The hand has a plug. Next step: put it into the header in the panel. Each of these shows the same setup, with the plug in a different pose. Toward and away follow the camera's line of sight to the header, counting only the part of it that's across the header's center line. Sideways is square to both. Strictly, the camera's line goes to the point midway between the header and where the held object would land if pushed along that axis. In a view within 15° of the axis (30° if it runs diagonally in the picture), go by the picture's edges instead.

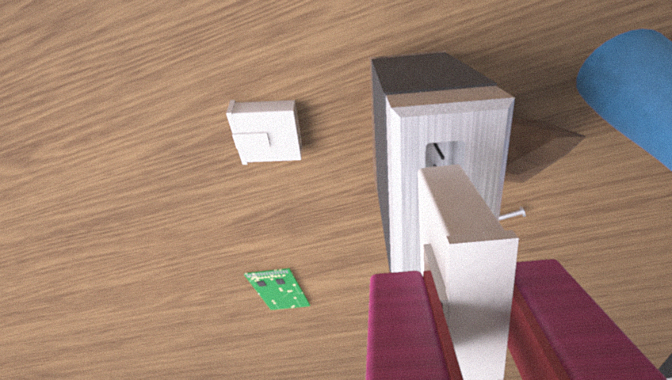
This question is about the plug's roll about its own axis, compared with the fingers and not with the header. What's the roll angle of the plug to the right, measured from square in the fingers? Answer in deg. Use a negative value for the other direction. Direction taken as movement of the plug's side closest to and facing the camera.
0

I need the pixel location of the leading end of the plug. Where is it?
x=439, y=222

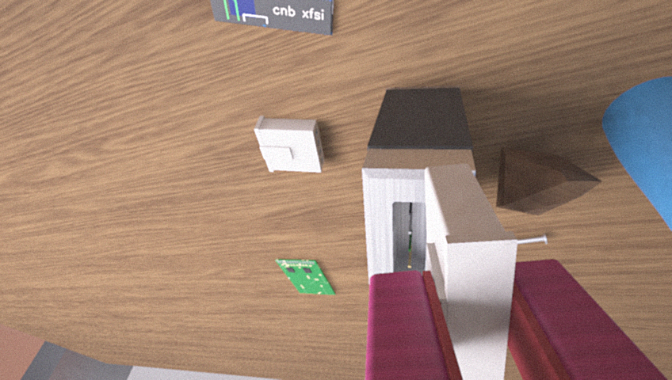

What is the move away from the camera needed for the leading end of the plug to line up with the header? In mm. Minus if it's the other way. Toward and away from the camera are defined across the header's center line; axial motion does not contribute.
+16.3

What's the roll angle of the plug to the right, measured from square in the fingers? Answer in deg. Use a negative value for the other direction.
0

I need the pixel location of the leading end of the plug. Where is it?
x=446, y=222

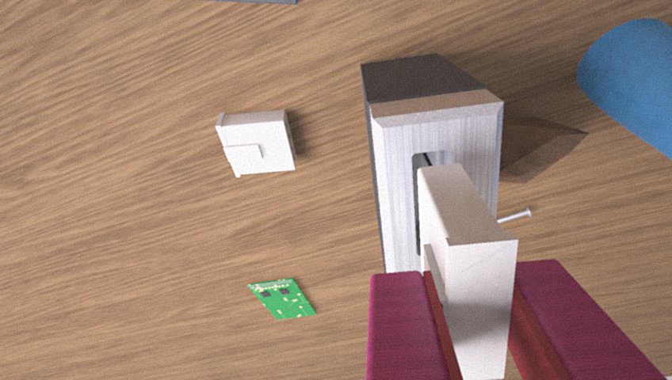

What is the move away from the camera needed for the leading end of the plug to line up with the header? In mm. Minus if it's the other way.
0.0

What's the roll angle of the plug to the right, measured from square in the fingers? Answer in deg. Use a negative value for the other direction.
-1

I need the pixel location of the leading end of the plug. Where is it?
x=439, y=221

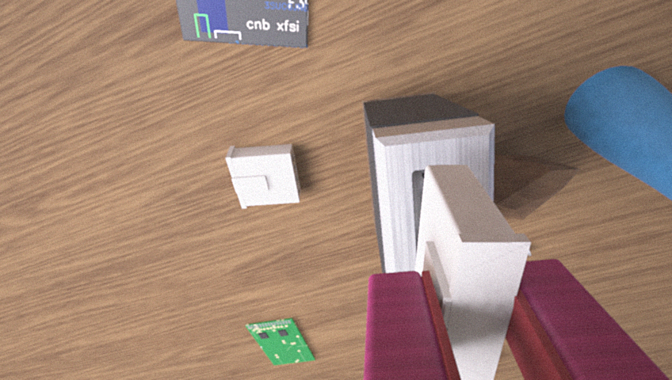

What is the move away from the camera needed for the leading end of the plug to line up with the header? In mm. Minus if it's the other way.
+4.4

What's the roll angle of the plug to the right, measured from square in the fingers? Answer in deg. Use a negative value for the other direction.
+6

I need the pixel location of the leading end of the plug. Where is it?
x=439, y=221

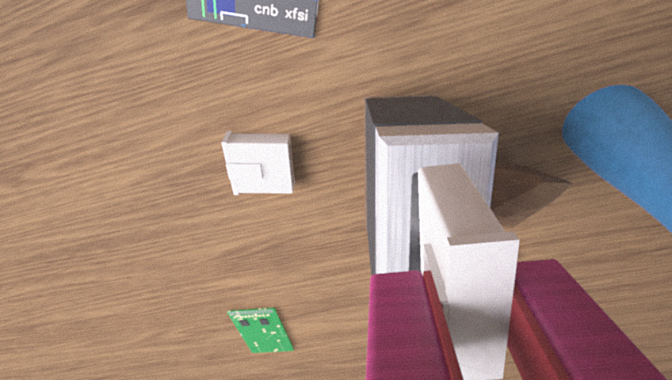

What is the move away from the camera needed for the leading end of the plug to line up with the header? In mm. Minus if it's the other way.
+4.8

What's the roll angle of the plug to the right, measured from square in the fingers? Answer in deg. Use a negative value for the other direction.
0

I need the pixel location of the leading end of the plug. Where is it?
x=439, y=221

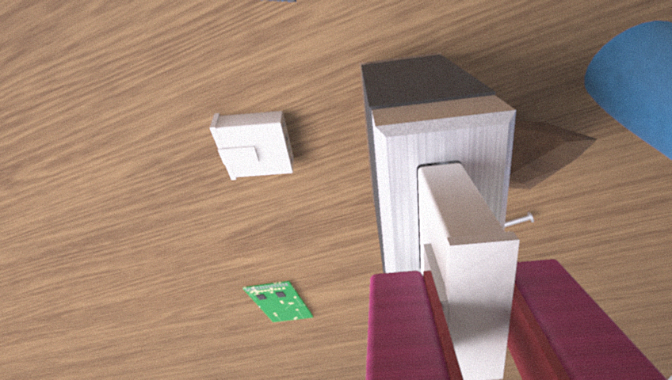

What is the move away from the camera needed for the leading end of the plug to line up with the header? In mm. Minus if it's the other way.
0.0

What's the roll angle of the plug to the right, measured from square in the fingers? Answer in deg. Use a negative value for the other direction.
0

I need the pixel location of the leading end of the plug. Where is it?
x=439, y=221

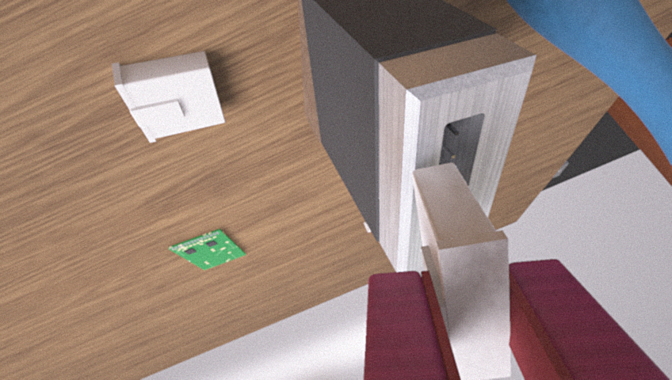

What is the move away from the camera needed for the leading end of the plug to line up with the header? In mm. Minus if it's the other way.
-2.3

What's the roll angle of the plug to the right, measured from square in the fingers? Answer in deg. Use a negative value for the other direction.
-5

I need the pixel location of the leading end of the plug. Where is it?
x=439, y=221
